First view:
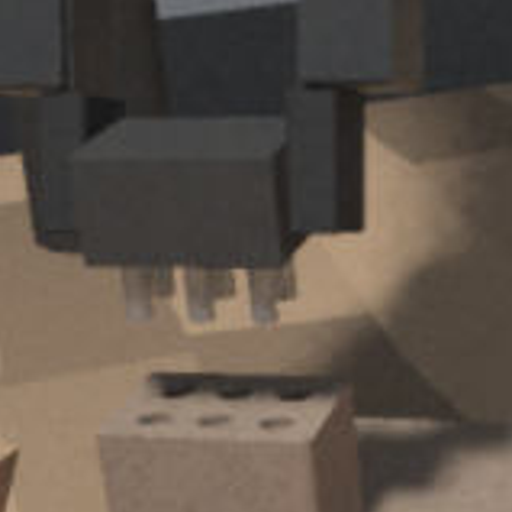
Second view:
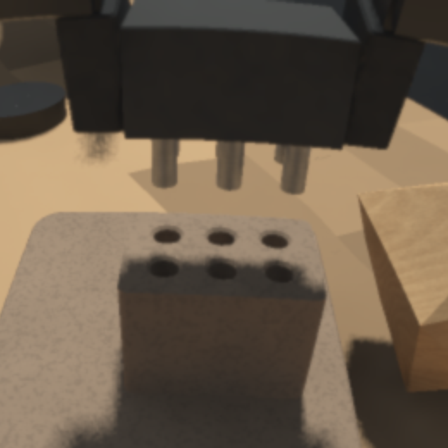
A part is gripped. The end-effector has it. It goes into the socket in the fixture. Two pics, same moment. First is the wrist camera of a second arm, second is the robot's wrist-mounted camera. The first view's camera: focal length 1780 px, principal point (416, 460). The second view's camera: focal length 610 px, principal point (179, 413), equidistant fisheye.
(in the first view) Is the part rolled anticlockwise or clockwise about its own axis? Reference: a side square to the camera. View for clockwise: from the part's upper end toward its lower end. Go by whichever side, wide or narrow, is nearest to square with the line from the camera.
Clockwise
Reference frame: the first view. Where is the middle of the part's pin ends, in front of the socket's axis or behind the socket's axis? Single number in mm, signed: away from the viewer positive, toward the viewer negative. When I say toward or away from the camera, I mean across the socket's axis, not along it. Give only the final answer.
-0.3
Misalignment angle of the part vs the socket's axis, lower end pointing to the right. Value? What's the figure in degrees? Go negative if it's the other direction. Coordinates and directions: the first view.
0
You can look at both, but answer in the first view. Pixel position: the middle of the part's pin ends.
(213, 307)
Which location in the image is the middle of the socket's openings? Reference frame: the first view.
(226, 405)
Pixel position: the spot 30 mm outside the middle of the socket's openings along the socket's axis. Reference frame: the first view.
(207, 253)
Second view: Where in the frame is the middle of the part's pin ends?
(227, 170)
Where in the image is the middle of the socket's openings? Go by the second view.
(221, 251)
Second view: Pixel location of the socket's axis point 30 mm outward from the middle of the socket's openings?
(231, 123)
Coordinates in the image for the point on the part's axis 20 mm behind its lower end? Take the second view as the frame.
(234, 74)
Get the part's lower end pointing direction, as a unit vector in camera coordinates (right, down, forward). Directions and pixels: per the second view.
[-0.01, 0.63, 0.77]
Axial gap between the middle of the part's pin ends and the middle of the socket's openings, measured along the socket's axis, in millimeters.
19.7 mm
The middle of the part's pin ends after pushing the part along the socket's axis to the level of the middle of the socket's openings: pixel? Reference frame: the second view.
(221, 250)
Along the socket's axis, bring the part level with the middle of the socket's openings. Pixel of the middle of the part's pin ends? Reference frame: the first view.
(225, 405)
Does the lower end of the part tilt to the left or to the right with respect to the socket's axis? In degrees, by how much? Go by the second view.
0 degrees
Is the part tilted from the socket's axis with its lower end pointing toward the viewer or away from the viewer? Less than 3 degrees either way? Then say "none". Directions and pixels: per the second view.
none
